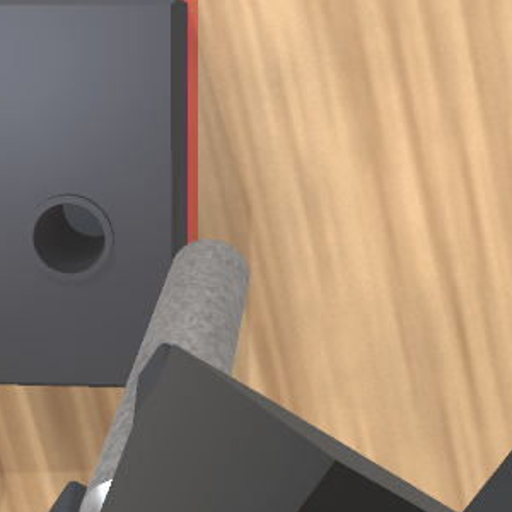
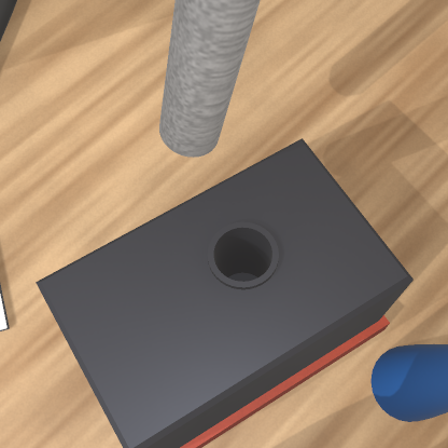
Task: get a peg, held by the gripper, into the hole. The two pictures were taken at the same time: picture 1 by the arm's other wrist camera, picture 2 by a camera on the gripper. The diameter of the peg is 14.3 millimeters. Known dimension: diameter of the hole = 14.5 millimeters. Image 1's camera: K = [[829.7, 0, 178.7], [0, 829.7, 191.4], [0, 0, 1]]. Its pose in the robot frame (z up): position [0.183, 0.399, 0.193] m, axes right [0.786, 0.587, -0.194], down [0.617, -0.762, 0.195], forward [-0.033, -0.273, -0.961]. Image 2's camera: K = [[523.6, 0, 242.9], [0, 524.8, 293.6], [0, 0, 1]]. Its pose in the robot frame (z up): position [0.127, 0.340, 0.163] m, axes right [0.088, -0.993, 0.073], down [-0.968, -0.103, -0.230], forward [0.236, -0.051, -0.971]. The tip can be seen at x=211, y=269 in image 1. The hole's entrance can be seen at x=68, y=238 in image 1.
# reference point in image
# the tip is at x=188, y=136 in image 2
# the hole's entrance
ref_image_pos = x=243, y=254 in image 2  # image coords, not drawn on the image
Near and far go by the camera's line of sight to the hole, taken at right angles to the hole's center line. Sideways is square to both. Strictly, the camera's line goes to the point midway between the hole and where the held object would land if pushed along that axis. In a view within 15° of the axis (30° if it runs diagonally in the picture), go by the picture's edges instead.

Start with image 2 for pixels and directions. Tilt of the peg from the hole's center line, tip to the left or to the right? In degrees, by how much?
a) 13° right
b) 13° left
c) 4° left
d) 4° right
b

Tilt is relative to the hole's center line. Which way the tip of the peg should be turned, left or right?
It should be turned to the right.

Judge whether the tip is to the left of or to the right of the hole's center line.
left

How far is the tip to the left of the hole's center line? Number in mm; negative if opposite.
10.7

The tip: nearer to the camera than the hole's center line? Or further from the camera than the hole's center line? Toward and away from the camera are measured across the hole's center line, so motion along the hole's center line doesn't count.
further

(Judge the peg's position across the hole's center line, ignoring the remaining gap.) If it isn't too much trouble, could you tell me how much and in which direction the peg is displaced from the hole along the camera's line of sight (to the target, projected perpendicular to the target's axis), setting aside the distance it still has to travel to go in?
26.7 mm away from the camera
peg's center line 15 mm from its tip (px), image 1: x=199, y=311
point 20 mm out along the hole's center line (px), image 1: x=46, y=267
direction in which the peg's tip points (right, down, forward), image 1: [0.17, -0.38, 0.91]
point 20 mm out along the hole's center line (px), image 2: x=243, y=214
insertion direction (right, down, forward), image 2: [0.00, 0.34, 0.94]
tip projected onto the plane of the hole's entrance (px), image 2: x=192, y=164
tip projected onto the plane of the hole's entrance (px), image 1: x=212, y=252
